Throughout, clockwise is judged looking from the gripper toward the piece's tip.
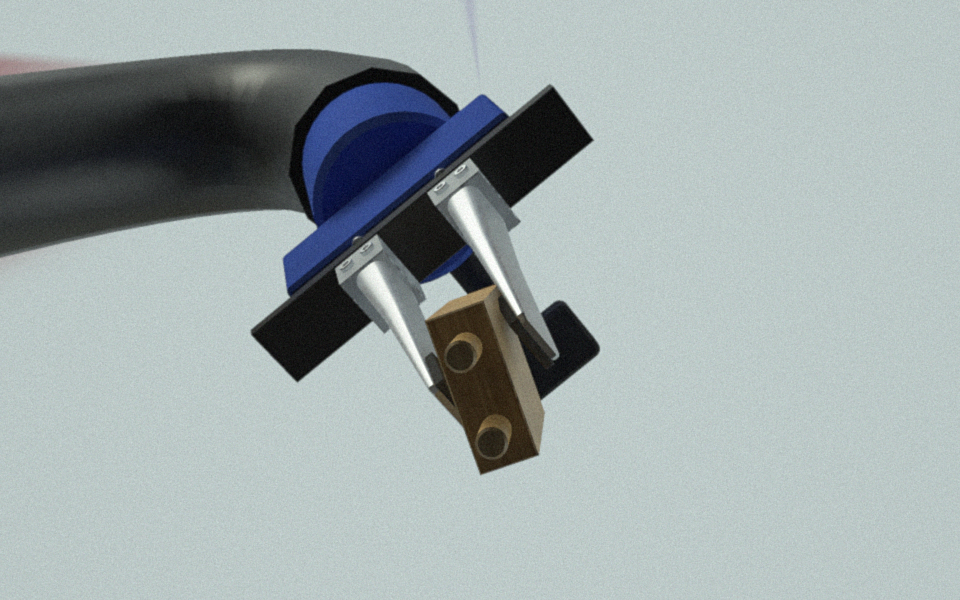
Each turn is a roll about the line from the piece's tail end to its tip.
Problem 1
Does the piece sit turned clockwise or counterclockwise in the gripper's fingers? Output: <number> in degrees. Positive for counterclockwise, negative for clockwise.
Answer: 19
